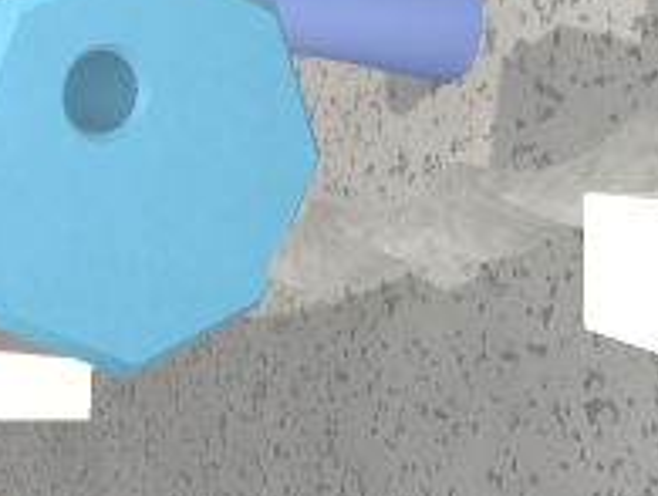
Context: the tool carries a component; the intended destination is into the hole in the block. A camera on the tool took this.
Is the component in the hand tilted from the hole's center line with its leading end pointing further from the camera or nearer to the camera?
further
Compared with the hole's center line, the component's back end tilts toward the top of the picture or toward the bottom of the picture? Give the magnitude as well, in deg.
16 degrees up
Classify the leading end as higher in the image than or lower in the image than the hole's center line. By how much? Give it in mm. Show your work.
Leading end at [296, 250], hole at [106, 93]
Gap along the axis ≈ 24.2 mm
Pushed straight in, it lands at [96, 193]
Its miss has a component of 99.7 px toward the bottom of the picture
Scale that way ≈ 11.81 px/mm
Offset = 99.7 / 11.81 = 8.4 mm
So: 8.4 mm lower
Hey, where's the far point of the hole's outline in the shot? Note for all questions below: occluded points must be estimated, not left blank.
[141, 101]
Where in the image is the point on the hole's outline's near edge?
[70, 84]
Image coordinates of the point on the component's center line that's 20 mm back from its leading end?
[480, 209]
